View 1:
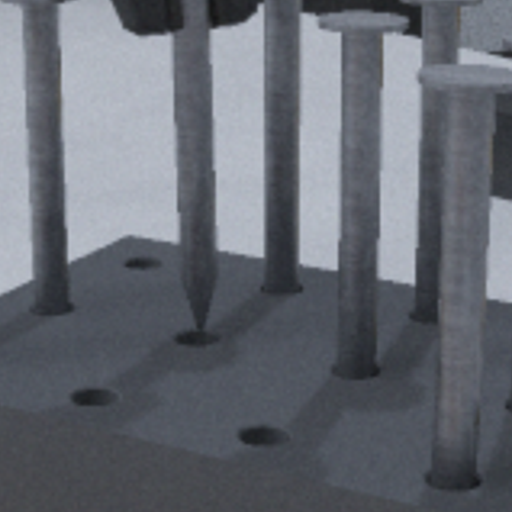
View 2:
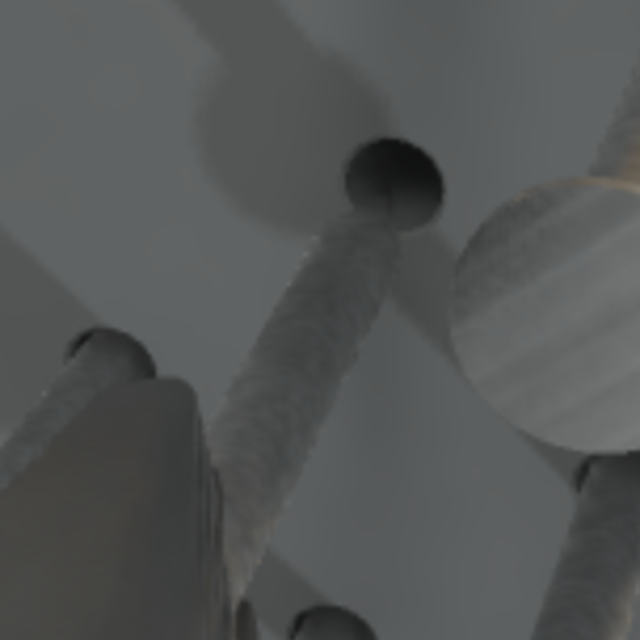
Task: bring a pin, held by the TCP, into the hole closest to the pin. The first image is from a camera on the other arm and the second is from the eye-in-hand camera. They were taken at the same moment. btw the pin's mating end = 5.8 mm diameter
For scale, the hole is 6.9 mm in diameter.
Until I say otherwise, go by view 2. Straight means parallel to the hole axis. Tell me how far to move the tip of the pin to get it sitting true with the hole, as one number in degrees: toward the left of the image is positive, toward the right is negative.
-2.5°
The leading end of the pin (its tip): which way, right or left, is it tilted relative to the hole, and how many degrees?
Left, 2.5°
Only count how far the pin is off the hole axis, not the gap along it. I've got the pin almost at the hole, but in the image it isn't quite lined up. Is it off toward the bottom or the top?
bottom
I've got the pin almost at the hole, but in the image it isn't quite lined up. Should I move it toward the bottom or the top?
top
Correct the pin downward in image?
No
